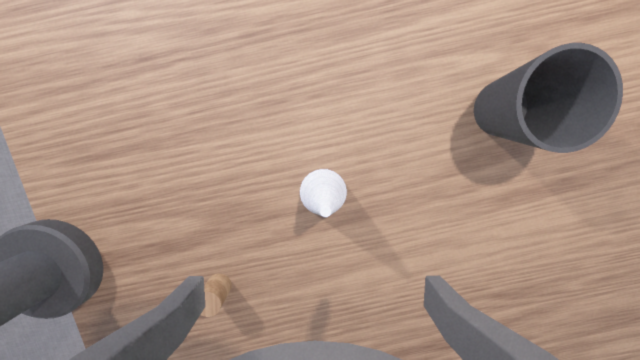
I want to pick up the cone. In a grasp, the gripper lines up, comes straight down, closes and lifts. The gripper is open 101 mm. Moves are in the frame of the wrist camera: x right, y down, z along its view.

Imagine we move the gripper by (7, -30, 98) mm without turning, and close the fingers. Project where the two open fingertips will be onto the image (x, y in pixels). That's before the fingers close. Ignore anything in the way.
(261, 207) and (388, 207)

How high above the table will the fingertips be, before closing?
41 mm

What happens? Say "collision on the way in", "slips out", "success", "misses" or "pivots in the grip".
success
